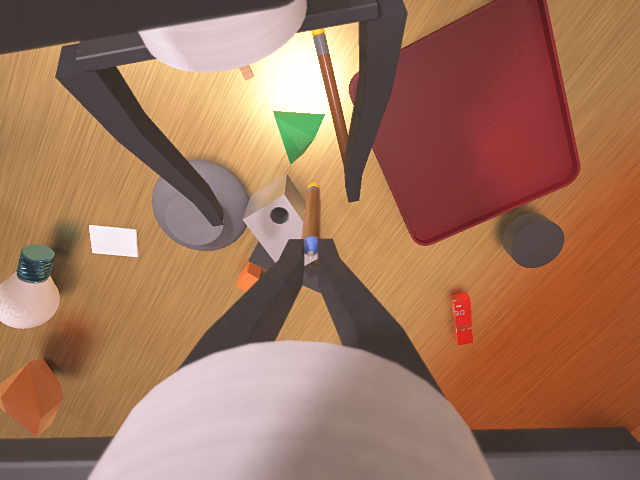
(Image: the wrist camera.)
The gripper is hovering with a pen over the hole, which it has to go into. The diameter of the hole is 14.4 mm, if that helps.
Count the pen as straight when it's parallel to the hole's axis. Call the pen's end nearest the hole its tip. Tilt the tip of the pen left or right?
Left

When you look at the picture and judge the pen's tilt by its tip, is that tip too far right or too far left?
The tip is too far right.

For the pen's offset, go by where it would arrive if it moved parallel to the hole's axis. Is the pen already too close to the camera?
Yes

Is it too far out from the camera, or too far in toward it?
Too far in toward the camera, 25 mm.

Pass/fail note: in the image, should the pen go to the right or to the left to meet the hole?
To the left

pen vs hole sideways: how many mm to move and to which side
26 mm, left

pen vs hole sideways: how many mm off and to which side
26 mm, right

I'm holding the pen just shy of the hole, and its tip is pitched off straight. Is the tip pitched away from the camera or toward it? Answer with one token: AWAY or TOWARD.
AWAY

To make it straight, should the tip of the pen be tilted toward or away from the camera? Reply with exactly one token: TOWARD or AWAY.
TOWARD

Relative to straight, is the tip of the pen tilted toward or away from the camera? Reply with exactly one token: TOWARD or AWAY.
AWAY
